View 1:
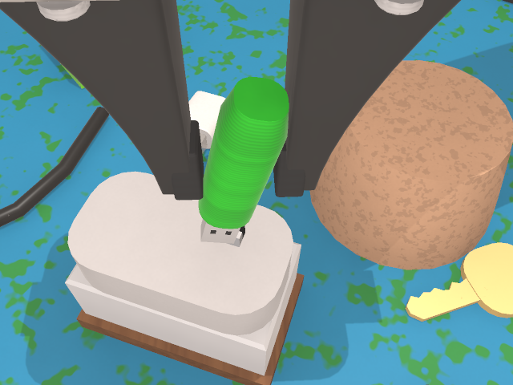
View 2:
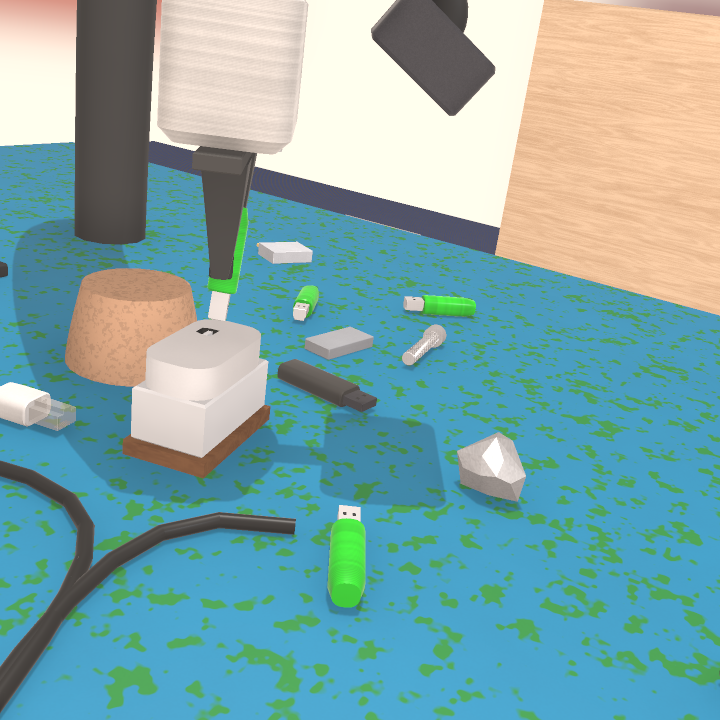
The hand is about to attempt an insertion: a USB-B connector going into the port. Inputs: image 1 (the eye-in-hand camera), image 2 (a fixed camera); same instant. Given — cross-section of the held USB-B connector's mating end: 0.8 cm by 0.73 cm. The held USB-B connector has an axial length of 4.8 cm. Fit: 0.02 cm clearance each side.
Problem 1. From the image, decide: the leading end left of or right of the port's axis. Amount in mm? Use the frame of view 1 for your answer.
Left, 3.0 mm

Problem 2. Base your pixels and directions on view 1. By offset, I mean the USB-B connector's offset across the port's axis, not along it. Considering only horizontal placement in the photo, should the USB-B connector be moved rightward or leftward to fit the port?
It should be moved rightward.

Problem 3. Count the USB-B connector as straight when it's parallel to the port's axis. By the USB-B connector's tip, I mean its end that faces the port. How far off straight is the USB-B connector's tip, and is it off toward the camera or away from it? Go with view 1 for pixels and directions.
5°, away from the camera

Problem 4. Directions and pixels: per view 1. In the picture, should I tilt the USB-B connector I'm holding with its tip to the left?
No

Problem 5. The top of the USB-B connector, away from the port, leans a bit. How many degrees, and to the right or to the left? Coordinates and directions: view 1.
11° to the right

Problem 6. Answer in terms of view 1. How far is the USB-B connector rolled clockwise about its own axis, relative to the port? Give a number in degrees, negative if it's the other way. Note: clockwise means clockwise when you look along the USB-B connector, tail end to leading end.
-21

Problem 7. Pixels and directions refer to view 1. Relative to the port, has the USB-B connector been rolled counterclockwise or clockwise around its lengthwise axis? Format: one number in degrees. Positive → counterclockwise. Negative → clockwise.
21

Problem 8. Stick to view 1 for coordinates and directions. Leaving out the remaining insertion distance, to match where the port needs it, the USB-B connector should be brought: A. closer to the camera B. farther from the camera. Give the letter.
B

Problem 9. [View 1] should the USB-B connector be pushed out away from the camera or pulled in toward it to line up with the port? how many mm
pushed out away from the camera, 3.9 mm
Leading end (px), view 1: (217, 229)
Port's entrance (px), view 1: (229, 230)
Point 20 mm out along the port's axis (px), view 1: (226, 184)
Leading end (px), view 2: (217, 318)
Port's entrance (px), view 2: (207, 331)
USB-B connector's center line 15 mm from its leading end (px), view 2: (222, 284)
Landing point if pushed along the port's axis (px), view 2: (215, 334)
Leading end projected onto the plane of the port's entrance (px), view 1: (218, 244)

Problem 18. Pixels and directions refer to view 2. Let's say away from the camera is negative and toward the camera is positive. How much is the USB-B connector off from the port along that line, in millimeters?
+3.1 mm

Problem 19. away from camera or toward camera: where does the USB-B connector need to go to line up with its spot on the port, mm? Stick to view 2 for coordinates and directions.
away from camera, 3.1 mm

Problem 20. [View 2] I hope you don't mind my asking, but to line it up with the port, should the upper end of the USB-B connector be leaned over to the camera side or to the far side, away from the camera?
Camera side
